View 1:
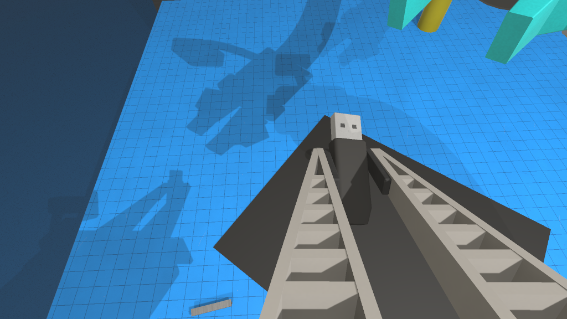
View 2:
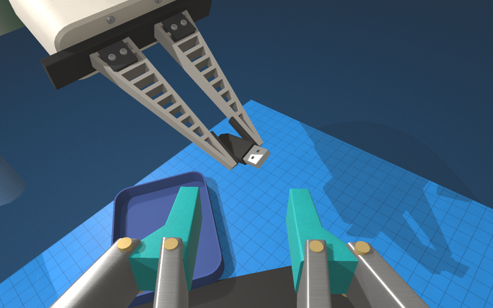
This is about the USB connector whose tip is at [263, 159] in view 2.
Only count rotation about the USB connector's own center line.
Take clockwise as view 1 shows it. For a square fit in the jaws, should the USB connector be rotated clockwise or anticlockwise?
anticlockwise
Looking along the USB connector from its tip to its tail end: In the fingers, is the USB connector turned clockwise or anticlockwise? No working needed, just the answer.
anticlockwise
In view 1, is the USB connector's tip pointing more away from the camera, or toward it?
away
